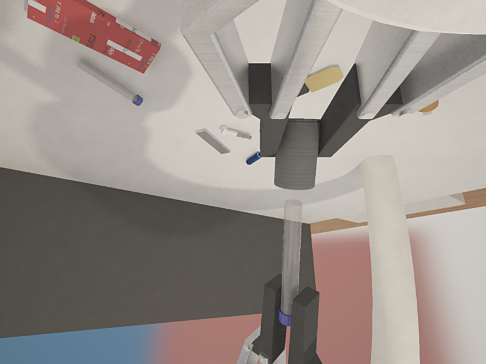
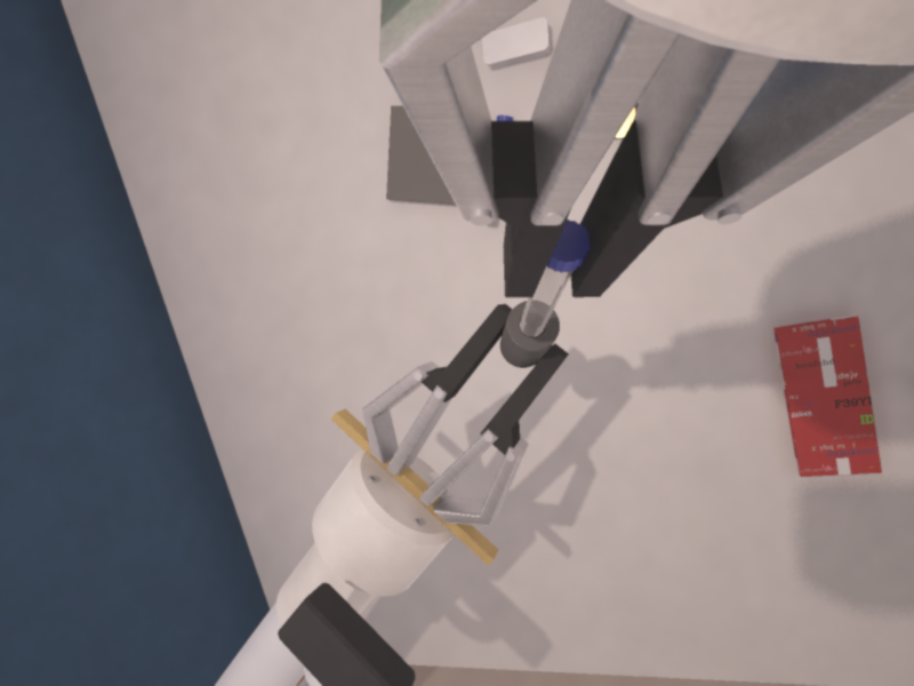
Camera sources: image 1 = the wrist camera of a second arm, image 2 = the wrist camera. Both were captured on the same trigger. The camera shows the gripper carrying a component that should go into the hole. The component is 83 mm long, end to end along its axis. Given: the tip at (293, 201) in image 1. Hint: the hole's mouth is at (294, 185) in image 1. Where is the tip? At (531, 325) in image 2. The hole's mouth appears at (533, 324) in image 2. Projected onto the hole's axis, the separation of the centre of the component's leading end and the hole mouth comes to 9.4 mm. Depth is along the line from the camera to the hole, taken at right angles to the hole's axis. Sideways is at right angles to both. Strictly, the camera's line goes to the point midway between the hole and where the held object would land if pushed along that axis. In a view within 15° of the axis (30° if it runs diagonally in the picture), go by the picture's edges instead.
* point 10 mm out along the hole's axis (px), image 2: (537, 318)
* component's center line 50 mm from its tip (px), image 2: (548, 284)
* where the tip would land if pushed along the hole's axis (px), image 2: (528, 331)
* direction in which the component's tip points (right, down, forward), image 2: [0.03, 0.26, 0.97]
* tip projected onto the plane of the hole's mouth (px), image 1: (294, 186)

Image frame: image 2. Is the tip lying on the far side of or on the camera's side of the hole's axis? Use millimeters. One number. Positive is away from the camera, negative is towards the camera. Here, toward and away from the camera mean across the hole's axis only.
-4.2

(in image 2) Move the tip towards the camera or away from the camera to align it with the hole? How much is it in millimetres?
away, 4.2 mm
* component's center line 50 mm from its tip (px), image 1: (290, 275)
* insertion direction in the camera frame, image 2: [0.00, 0.26, 0.97]
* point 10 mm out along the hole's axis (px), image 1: (292, 200)

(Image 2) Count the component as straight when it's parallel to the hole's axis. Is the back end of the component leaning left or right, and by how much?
Left, 2°

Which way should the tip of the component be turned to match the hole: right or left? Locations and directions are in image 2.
Left
